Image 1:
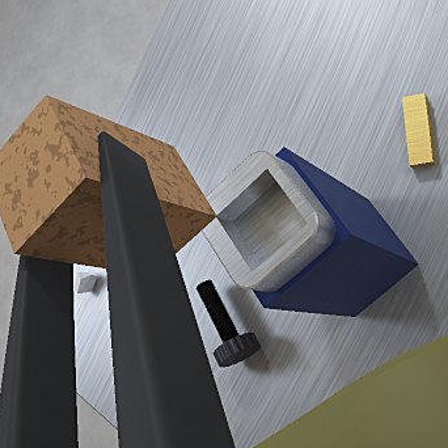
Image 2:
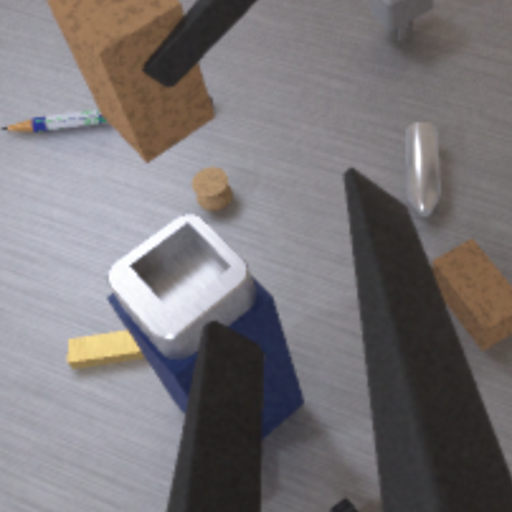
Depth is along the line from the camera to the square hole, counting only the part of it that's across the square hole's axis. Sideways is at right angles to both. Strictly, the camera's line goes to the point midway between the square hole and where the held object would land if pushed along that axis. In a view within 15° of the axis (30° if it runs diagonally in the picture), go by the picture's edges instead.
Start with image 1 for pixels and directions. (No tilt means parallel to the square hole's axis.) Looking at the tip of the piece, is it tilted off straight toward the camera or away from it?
Toward

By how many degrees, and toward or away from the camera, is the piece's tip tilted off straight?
2 degrees, toward the camera.

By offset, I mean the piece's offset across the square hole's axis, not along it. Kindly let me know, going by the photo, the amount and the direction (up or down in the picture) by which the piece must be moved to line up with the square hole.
Up, 7 mm

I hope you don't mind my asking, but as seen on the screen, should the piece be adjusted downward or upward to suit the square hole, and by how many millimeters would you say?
Upward, 7 mm

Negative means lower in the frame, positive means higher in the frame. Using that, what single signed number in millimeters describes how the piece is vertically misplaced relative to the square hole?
-7 mm

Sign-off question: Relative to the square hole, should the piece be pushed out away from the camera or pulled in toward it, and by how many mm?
Out away from the camera, 13 mm

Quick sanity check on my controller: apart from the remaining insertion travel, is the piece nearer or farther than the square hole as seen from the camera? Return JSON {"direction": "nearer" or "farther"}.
{"direction": "nearer"}
